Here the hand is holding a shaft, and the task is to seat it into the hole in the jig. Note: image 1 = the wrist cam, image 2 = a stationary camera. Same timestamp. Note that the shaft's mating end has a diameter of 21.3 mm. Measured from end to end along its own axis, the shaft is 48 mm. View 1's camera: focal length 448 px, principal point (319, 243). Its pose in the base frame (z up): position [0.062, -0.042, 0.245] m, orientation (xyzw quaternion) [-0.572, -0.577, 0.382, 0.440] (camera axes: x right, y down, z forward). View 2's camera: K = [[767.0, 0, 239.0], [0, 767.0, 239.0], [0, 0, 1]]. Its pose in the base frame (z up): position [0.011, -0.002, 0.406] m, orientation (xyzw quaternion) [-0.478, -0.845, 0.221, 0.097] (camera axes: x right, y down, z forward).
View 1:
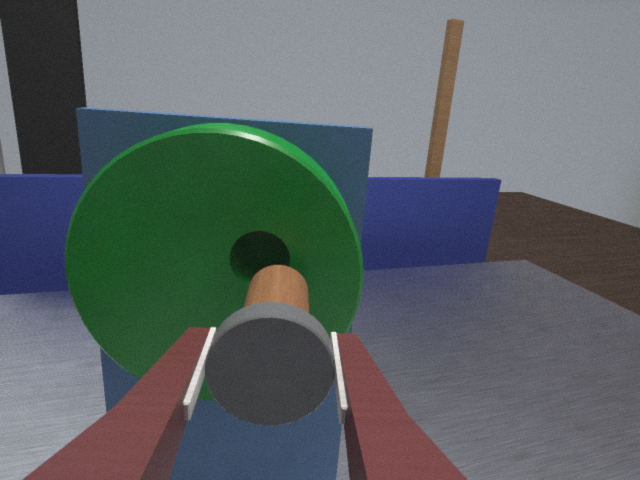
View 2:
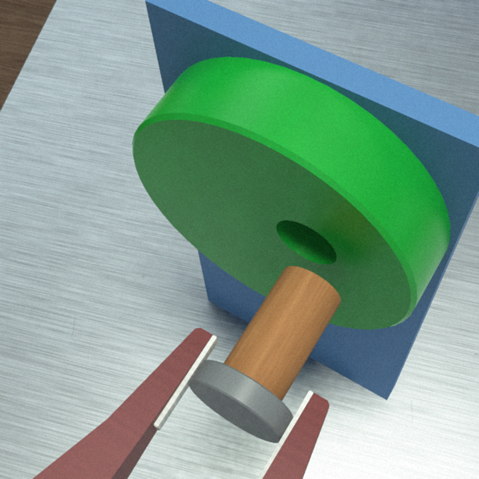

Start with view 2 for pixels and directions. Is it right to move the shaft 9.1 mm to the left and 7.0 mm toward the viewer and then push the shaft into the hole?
Yes. It's already straight, so go ahead.
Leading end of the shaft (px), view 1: (278, 292)
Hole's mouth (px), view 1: (259, 259)
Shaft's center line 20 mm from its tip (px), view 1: (275, 319)
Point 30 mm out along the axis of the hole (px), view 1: (251, 294)
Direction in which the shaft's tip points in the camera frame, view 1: [-0.04, -0.32, 0.95]
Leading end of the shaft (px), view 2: (311, 286)
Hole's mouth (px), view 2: (306, 242)
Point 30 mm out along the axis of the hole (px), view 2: (258, 317)
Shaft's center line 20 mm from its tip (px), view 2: (280, 336)
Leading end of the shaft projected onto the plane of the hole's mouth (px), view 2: (325, 265)
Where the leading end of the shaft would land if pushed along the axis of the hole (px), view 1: (279, 282)
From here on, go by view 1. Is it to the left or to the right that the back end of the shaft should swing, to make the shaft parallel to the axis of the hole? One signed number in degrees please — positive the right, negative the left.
0
